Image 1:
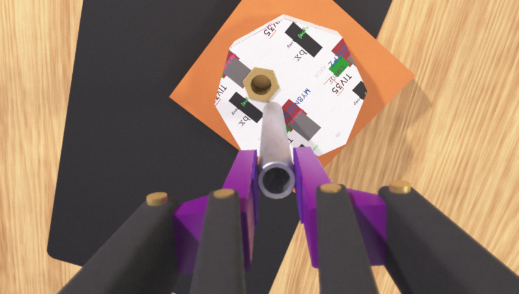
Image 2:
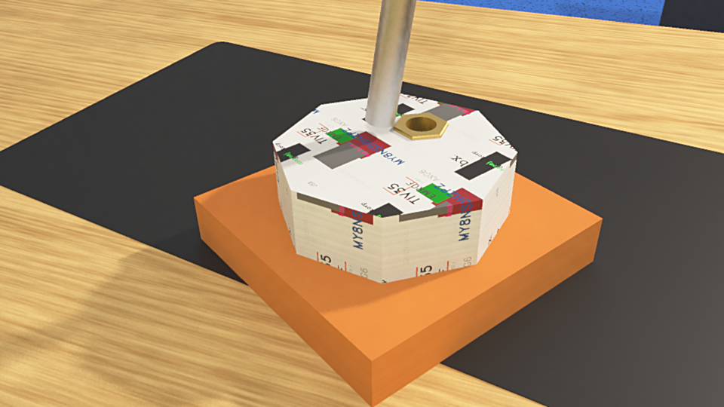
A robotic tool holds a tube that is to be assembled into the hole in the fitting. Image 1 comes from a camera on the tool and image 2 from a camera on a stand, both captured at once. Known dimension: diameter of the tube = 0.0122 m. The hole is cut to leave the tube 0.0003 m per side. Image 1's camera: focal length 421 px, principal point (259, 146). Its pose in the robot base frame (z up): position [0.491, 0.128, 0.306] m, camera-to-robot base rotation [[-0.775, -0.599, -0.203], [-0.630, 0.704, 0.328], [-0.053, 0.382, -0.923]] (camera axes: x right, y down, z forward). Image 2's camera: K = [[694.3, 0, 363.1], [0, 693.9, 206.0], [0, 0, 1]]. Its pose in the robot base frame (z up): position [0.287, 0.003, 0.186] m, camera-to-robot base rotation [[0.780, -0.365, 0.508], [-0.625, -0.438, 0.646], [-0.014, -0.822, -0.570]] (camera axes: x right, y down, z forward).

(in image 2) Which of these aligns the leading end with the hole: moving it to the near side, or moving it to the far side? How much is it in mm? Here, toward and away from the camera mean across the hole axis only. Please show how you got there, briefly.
Image 2: leading end at (380, 119), hole at (421, 124)
Image 1: leading end at (272, 111), hole at (261, 85)
Let g be the gap along the axis, d the offset away from image 2's camera, and s the offset to the right in image 2
s ≈ -16.5 mm
In image 2 it looks 1.2 mm out along the axis: 0.88 g + 0.47 d + 0.02 s = 1.2
In image 1 it looks 10.4 mm across the axis (right is positive): -0.94 d - 0.35 s = 10.4
Solving: g = 4.4 mm, d = -4.9 mm
Final answer: Far side, 4.9 mm
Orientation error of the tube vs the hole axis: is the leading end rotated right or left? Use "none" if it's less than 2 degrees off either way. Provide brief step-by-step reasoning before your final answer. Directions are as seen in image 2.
Leading end at (380, 119)
30 mm back along its center line: (391, 50)
If it were straight, that would be at (379, 48)
The difference has a component of 11.2 px right
At about 2.68 px/mm, that's 11.2 / 2.68 = 4.2 mm
Its tail end leans asin(4.2 / 30) = 8° that way, so its leading end points left
Final answer: Left
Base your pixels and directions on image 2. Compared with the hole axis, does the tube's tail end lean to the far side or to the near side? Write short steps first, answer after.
If it were straight, the tube would be seen about 62° from end-on
It's seen about 59° from end-on
Its tail end leans 62 - 59 = 3° to the near side, so its leading end points to the far side
Final answer: Near side
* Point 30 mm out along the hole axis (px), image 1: (258, 98)
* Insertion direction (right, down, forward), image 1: [0.05, -0.38, 0.92]
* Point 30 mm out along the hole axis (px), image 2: (423, 54)
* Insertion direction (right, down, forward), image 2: [0.01, 0.82, 0.57]
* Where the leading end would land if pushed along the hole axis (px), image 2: (380, 129)
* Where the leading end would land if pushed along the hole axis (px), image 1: (272, 109)
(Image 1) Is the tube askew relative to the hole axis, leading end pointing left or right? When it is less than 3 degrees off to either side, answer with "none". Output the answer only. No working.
none
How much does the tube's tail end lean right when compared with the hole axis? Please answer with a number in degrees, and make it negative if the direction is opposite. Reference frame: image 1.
+1
